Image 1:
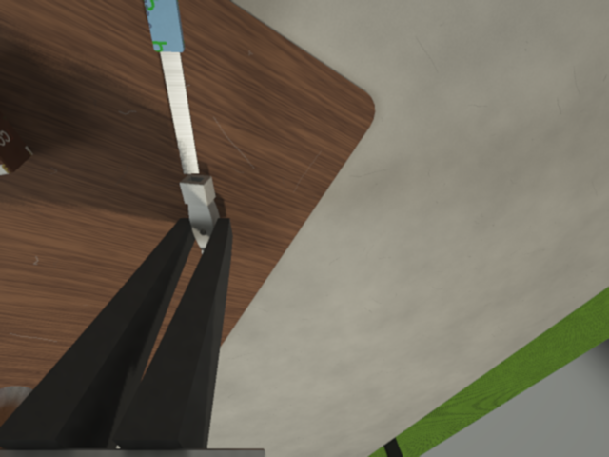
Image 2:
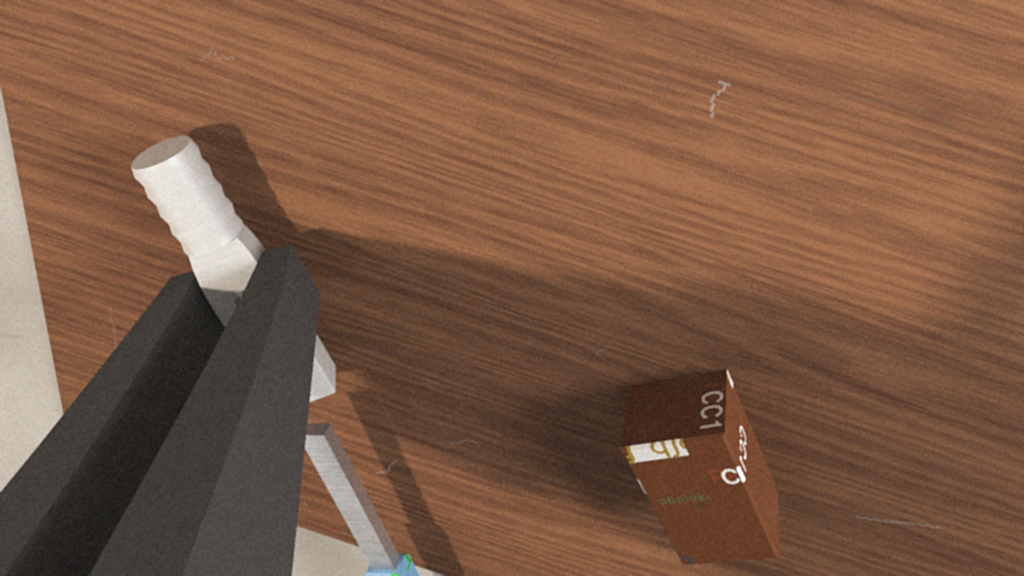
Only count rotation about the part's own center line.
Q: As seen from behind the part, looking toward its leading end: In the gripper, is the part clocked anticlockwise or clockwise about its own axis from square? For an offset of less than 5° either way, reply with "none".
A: anticlockwise
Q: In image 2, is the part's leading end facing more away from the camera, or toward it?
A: away
